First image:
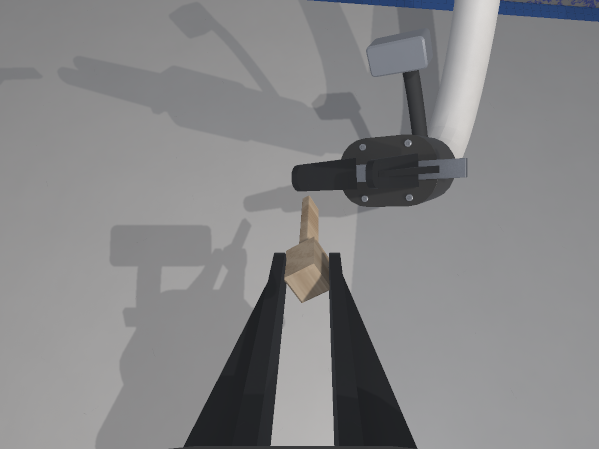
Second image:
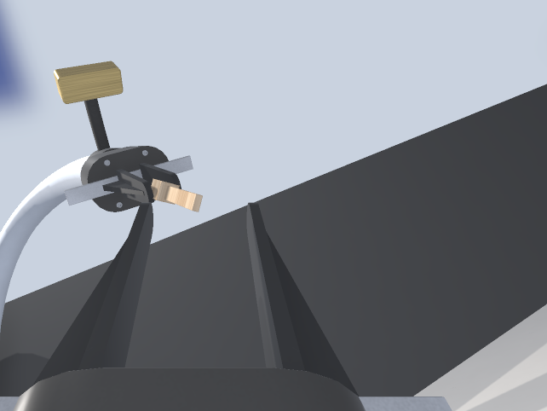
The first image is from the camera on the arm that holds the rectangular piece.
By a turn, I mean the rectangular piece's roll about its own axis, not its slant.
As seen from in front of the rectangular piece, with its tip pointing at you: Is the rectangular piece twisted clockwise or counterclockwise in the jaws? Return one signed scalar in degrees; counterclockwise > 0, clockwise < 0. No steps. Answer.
-30

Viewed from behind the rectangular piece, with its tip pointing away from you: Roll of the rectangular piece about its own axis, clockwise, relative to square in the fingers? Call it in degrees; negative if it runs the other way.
-30

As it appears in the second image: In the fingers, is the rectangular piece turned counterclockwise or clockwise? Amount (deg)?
30° clockwise
